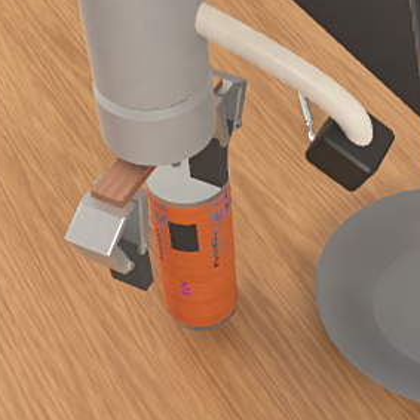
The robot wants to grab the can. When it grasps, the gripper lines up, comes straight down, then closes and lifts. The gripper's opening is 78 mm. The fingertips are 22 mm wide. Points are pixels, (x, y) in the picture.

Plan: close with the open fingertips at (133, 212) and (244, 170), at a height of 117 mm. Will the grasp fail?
No.
